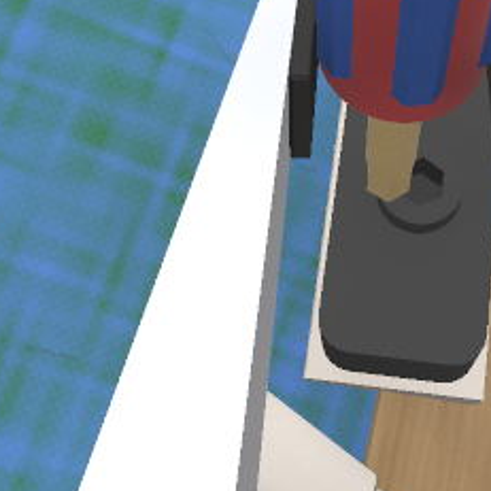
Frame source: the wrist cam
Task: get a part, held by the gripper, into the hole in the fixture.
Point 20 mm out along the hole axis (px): [427, 140]
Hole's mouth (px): [420, 181]
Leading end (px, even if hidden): [388, 180]
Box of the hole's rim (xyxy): [397, 158, 443, 205]
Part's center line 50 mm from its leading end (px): [405, 21]
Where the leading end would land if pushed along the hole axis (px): [387, 183]
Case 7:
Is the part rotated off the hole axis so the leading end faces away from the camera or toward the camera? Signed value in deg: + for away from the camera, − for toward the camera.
-5
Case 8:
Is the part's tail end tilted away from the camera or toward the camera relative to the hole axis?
Away
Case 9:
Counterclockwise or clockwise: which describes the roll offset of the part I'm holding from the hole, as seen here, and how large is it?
Counterclockwise, 6°.
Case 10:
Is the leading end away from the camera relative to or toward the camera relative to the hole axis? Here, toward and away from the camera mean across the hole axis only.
Toward
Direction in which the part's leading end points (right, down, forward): [-0.02, 0.44, 0.90]
